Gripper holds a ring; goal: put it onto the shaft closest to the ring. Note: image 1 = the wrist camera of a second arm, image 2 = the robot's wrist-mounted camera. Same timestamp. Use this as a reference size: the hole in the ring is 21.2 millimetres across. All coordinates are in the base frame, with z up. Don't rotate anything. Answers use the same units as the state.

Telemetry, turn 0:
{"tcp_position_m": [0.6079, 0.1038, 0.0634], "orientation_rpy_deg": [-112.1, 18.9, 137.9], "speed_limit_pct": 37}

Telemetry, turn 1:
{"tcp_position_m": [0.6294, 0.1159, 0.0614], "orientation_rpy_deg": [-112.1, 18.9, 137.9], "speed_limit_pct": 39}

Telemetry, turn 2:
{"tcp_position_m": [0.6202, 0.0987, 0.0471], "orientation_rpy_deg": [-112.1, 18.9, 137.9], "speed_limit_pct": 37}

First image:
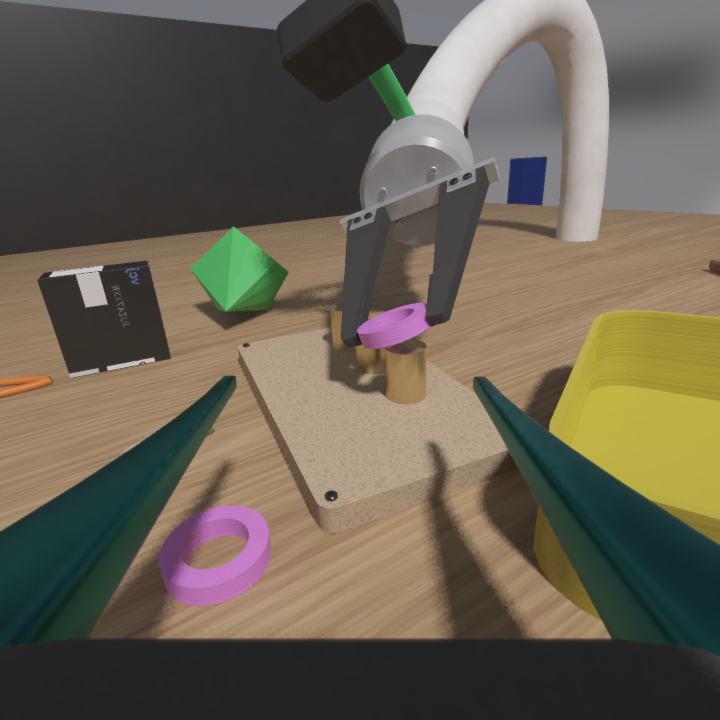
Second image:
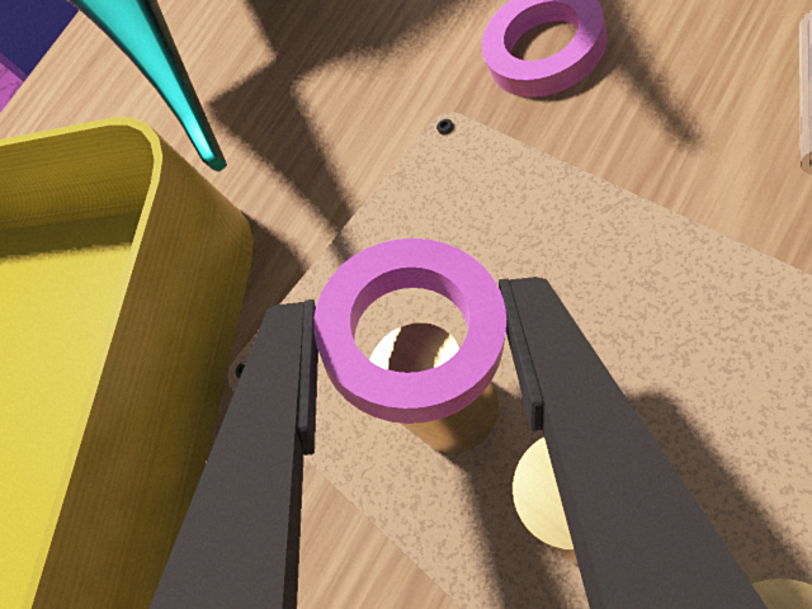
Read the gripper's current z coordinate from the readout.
0.0471
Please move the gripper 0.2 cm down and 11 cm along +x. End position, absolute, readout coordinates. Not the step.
[0.7302, 0.0987, 0.0451]
